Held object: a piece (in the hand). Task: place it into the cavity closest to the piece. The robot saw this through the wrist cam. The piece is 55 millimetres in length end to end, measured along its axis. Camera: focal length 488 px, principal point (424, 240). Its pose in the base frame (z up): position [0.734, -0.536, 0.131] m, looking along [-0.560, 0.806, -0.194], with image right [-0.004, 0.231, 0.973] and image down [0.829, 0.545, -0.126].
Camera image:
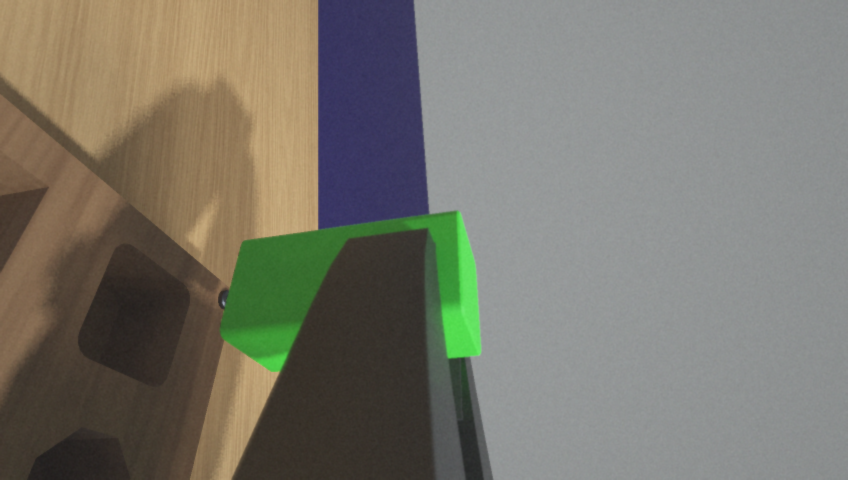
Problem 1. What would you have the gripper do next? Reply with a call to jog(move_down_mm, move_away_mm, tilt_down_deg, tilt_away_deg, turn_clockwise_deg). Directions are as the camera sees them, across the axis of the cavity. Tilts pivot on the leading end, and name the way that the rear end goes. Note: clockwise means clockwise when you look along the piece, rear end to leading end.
jog(-1.0, -0.5, 0, 0, 0)
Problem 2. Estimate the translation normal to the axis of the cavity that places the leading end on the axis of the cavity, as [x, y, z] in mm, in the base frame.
[-0.6, -1.0, 0.0]
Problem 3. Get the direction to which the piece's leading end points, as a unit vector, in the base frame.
[0.00, 0.00, -1.00]
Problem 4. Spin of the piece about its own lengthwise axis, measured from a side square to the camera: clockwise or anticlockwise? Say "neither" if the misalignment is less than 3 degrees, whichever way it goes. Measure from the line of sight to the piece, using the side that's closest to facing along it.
clockwise
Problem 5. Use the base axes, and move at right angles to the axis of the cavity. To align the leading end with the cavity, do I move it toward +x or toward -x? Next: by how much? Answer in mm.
-x, 0.6 mm
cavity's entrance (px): (142, 316)
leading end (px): (258, 307)
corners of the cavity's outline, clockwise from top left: (120, 236), (193, 291), (163, 391), (71, 350)
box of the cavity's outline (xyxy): [71, 236, 193, 391]
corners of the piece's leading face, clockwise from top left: (242, 238), (288, 286), (273, 372), (217, 334)
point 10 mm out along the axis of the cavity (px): (174, 312)
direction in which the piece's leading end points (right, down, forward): [-0.97, 0.13, 0.19]
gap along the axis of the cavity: 34.1 mm
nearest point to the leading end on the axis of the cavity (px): (256, 303)
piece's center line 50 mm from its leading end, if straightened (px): (449, 286)
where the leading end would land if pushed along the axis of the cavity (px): (144, 319)
